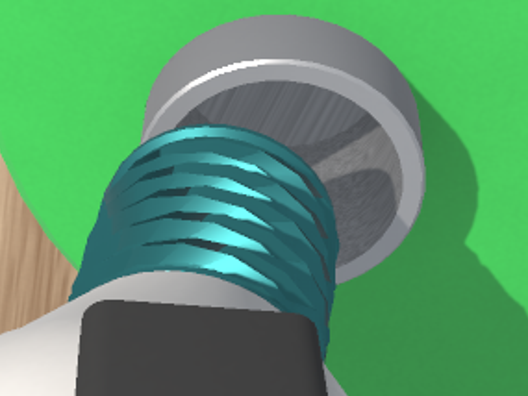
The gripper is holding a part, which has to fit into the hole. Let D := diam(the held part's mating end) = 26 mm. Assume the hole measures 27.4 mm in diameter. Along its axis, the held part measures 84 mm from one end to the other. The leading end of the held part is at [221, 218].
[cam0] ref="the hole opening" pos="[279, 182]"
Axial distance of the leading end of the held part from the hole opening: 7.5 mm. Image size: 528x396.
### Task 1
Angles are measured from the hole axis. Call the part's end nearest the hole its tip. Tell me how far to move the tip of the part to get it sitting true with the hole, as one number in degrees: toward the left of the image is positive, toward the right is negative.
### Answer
5°
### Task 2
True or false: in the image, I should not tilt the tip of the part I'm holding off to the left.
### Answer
False
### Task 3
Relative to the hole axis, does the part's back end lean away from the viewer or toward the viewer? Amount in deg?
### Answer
Toward, 2°
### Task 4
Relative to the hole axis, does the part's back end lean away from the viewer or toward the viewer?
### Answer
Toward
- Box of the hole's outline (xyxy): [158, 80, 402, 278]
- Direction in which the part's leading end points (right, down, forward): [0.17, -0.40, 0.90]
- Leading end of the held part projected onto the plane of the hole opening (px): [224, 176]
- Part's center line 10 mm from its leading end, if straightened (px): [216, 280]
